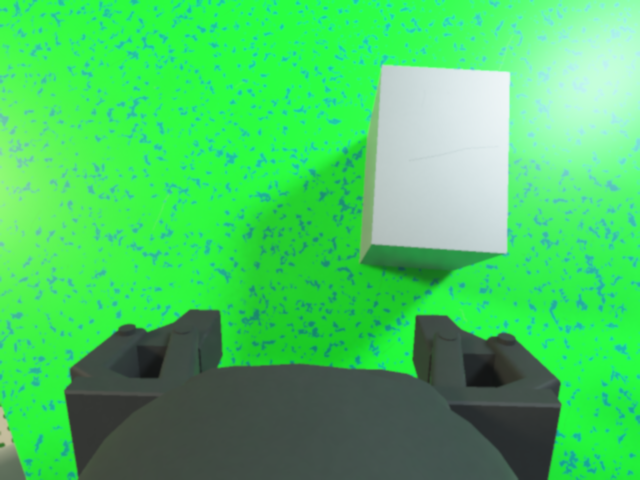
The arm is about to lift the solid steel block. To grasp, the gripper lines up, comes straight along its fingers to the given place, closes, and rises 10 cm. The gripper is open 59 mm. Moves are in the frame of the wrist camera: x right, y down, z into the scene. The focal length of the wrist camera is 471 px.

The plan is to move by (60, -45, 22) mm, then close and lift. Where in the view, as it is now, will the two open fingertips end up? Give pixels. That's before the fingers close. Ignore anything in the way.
(402, 195) and (570, 198)

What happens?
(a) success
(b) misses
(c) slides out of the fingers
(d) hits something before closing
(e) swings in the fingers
d
